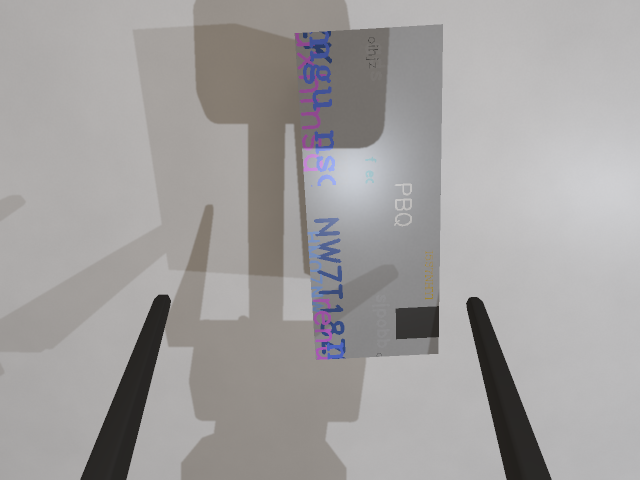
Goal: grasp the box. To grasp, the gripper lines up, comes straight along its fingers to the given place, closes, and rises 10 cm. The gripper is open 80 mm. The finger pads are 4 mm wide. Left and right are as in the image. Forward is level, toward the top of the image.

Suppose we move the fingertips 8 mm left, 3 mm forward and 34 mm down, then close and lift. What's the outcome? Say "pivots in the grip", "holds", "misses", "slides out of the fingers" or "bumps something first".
bumps something first

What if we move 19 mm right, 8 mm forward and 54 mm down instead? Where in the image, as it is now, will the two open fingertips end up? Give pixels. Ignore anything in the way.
[264, 225] and [470, 227]

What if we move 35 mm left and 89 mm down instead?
[160, 226] and [329, 227]

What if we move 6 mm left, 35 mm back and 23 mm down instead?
[184, 368] and [418, 370]

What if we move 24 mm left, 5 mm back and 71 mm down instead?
[171, 247] and [356, 249]
